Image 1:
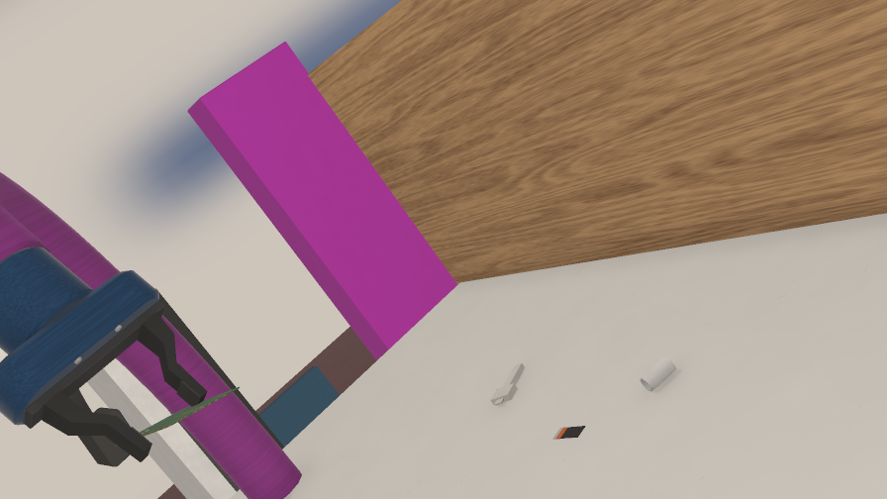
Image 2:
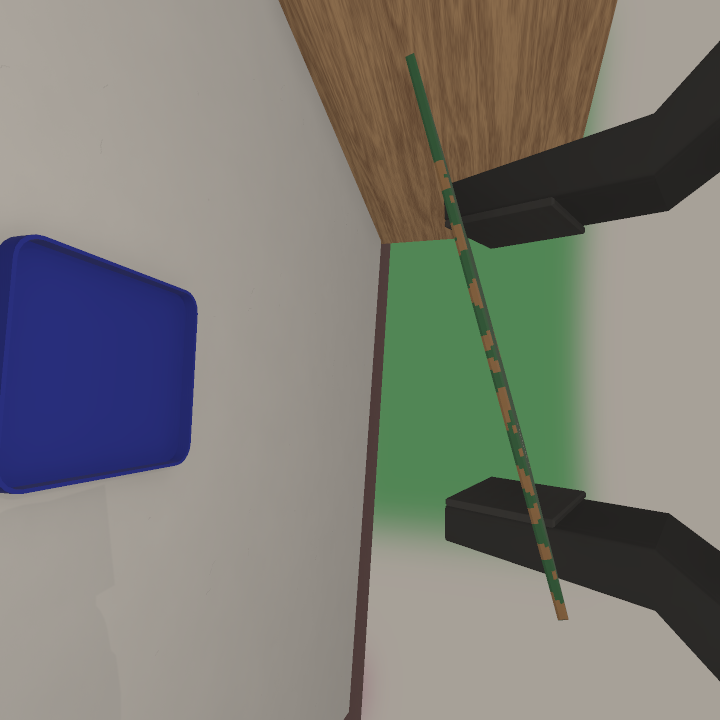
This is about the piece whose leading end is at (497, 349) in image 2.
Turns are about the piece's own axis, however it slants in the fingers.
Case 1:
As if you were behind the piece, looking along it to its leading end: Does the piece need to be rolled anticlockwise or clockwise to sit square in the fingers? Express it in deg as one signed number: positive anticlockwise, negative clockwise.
-15

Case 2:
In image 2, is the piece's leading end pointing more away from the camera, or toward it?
Away
